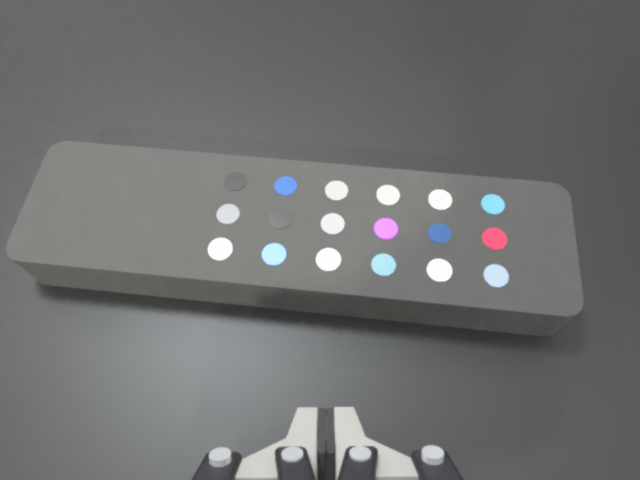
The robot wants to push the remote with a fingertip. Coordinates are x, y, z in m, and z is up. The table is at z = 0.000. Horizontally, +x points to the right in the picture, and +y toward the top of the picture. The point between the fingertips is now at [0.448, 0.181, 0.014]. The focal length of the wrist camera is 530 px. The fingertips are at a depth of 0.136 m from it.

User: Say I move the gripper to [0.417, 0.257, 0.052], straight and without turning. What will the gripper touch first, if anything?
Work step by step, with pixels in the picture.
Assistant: Path of the gripper's tip: [326, 436] to [204, 106]
Height above the table: 0.014 m to 0.052 m
Nothing is in the way.
Answer: Nothing
